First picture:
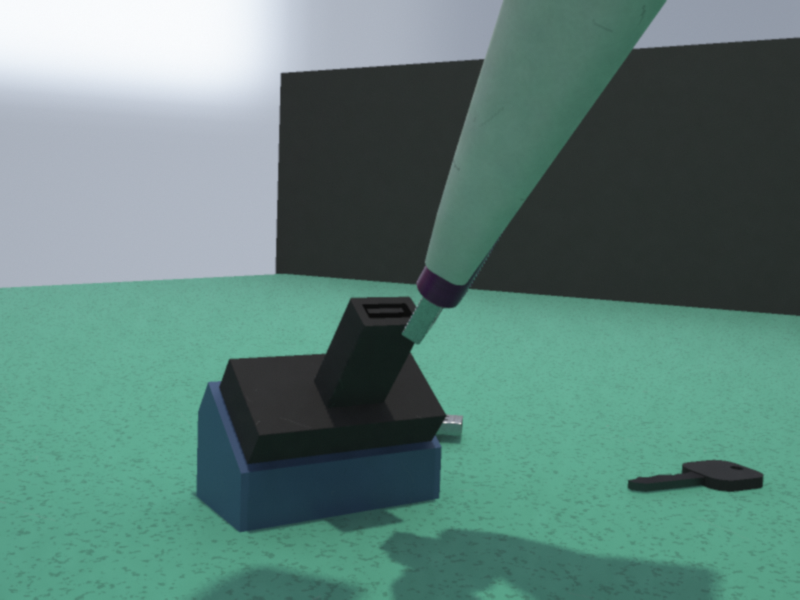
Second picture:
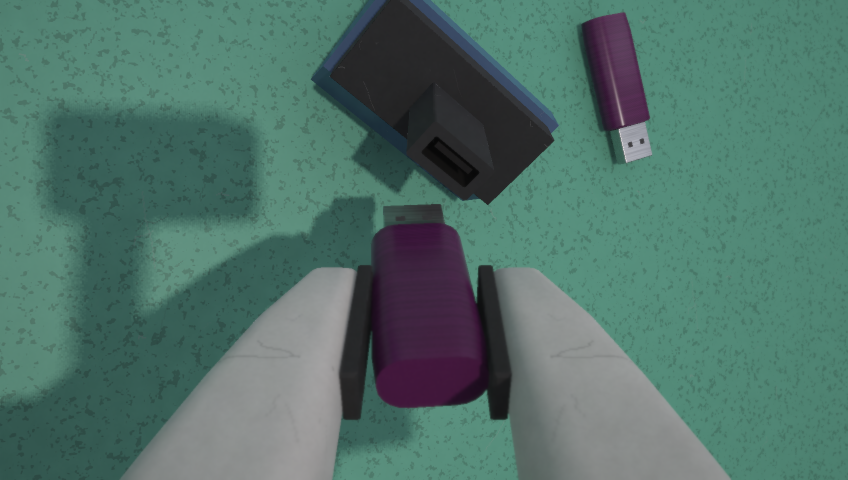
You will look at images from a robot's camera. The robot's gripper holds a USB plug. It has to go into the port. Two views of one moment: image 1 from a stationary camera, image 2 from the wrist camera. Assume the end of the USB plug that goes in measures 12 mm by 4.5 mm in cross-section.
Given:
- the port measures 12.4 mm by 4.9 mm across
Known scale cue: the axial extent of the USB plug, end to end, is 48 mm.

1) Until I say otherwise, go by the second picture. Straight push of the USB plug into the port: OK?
Not yet. Tilt the USB plug's tail end 4° left, pivoting on its leading end. Turn it 41° clockwise, as seen from its tail end. Shift the USB plug 8.2 mm right and 8.8 mm closer to the camera. Then guide it straight in.
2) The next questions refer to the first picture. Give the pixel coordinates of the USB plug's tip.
(418, 328)
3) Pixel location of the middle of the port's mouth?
(388, 310)
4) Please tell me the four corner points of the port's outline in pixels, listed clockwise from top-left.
(361, 304), (406, 303), (414, 317), (369, 318)
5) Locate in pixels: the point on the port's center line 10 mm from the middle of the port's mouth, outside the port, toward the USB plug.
(403, 279)
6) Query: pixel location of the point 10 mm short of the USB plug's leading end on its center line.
(437, 294)
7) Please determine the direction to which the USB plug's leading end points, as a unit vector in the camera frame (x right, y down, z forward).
[-0.41, 0.75, 0.52]
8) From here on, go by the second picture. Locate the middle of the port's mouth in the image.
(450, 162)
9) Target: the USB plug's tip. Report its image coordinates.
(412, 213)
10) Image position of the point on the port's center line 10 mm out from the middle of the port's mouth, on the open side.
(452, 182)
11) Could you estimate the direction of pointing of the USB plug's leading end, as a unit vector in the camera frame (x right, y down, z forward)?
[-0.08, -0.52, 0.85]
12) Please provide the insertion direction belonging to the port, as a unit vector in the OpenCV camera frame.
[0.00, -0.50, 0.87]
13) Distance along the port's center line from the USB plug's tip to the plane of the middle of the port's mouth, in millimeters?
6.0 mm
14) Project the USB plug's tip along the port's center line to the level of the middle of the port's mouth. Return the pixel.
(412, 200)
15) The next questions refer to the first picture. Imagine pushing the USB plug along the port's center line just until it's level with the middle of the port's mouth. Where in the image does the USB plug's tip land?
(408, 347)
